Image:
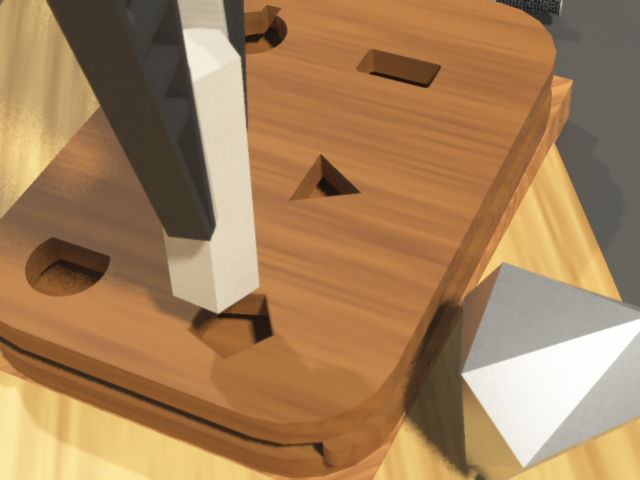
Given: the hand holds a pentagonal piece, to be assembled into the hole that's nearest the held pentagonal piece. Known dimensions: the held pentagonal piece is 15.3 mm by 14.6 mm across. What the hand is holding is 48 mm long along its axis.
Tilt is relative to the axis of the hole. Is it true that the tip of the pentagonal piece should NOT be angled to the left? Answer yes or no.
yes

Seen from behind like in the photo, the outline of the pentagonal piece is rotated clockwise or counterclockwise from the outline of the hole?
counterclockwise

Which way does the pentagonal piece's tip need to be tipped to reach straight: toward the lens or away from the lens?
Away from the lens, by 4°.

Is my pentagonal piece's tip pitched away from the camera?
No.

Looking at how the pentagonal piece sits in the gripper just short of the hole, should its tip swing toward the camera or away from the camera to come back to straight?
Its tip should swing 4° away from the camera.

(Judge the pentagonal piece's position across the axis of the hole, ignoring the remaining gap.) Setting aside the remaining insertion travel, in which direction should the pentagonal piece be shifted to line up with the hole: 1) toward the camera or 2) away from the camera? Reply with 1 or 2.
1

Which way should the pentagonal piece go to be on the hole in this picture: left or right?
right
